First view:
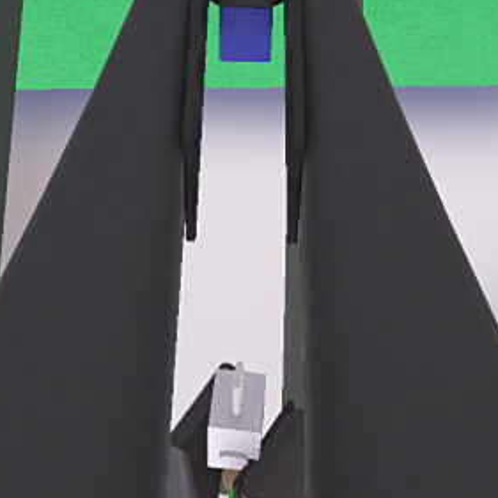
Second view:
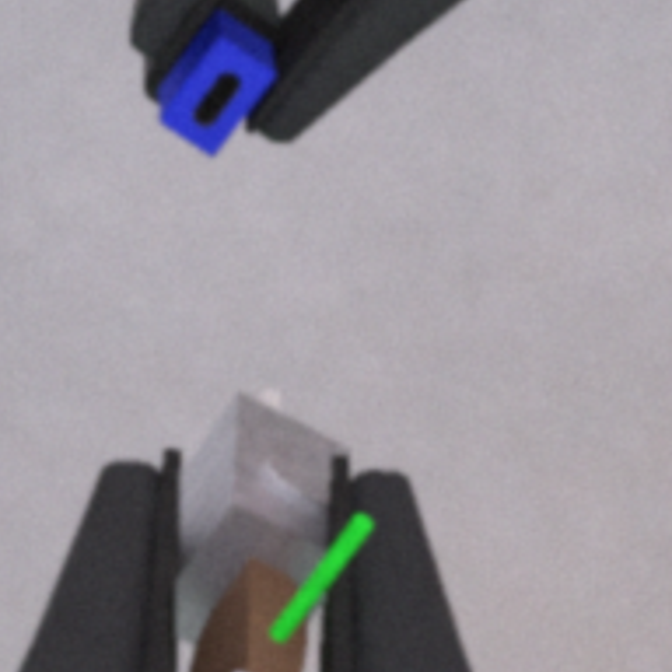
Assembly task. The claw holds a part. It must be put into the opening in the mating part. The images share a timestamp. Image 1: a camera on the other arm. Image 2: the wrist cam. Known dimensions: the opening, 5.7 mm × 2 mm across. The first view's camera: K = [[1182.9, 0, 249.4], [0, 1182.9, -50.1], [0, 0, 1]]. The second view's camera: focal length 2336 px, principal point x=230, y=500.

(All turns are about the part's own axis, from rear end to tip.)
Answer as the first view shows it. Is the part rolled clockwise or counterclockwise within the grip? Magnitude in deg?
Counterclockwise, 29 degrees
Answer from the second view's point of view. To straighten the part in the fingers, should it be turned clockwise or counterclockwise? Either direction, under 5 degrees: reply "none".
Counterclockwise
